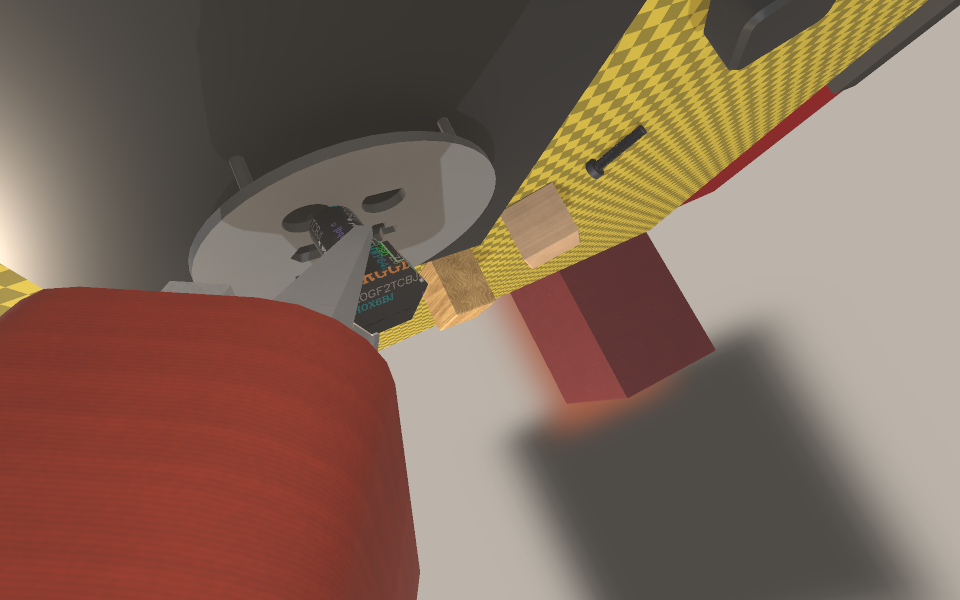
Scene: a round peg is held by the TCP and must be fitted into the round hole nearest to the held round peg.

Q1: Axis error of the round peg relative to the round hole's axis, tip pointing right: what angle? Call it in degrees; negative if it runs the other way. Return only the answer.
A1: -7

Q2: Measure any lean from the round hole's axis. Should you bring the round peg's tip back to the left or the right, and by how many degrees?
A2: The right, 7°

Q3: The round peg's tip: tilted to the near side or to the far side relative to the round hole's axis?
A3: Far side

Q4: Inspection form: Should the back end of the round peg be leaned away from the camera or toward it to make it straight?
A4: The back end should be leaned 30° away from the camera.

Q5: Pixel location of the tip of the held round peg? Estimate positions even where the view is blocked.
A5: (333, 227)

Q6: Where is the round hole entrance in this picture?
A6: (308, 218)

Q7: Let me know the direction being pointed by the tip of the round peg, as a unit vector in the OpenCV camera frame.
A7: [-0.56, -0.57, 0.60]

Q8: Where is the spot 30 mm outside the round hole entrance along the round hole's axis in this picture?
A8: (336, 284)

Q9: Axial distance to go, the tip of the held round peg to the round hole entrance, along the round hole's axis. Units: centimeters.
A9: 0.70 cm

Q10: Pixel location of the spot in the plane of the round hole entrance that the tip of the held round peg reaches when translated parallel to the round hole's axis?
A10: (327, 212)

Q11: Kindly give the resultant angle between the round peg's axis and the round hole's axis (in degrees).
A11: 31°
